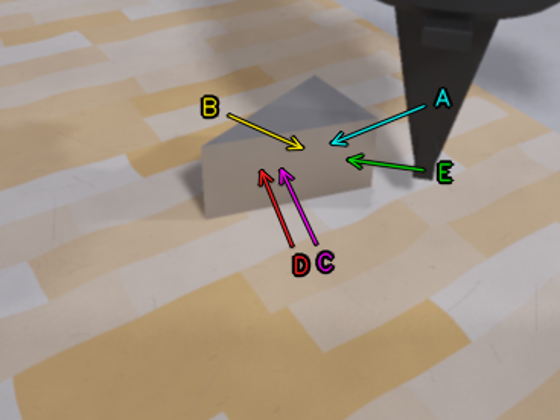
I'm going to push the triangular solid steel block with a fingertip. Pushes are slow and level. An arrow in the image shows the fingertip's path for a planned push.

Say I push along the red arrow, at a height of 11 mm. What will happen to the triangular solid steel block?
It slides, and turns clockwise by about 30° (seen from above).
